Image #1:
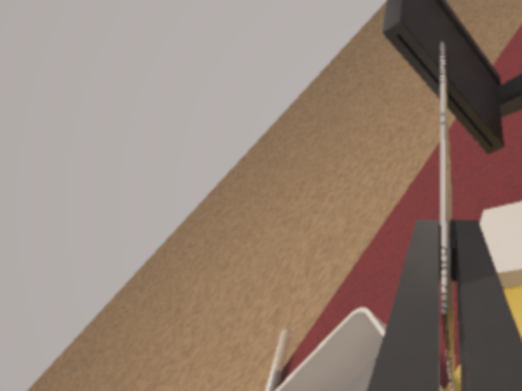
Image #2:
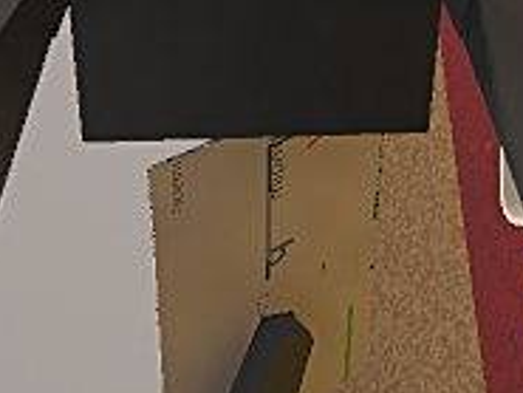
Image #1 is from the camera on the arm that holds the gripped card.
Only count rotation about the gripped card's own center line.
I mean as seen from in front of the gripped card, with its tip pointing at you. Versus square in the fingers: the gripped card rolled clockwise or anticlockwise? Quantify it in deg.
3° clockwise

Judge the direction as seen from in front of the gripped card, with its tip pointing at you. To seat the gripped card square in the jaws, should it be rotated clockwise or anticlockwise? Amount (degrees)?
3° anticlockwise
